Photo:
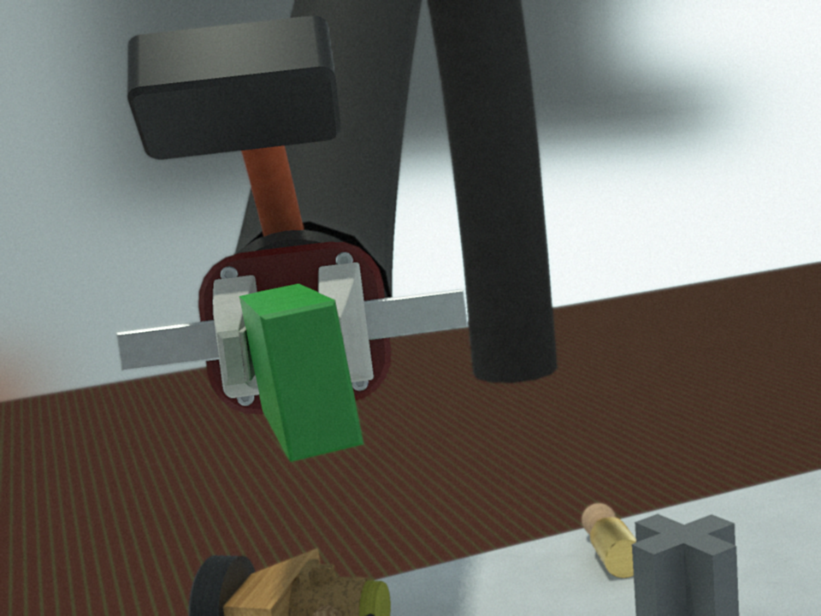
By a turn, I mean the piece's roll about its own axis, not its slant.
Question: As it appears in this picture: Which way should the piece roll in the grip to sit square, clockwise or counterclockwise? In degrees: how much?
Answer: 4 degrees clockwise
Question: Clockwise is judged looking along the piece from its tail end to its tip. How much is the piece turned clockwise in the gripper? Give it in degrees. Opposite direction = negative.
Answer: +4
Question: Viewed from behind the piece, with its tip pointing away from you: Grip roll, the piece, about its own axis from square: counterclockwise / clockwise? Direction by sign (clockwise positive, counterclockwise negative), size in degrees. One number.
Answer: +4
